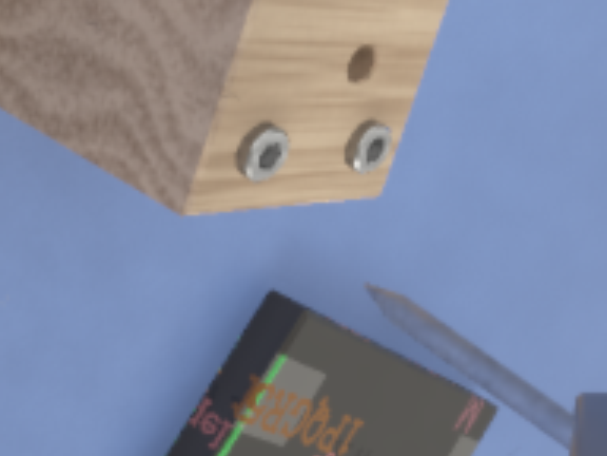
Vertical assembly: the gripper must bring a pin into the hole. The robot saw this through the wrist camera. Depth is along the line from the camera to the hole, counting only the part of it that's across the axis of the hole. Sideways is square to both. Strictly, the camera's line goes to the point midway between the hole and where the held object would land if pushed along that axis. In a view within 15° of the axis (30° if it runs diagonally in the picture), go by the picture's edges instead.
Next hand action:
Tilt the pin's back end 5° up in the image, pivoting on its leading end. Move the pin 14.8 mm up in the image and 6.8 mm away from the camera. Then push it straight in.

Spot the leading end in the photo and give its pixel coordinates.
(364, 284)

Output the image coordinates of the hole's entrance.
(363, 64)

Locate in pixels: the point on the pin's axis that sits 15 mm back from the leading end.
(517, 394)

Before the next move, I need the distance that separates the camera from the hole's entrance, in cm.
13.8 cm

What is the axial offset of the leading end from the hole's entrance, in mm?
14.6 mm

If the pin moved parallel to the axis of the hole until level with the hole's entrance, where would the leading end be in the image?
(223, 202)

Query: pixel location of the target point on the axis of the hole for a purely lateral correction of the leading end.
(501, 134)
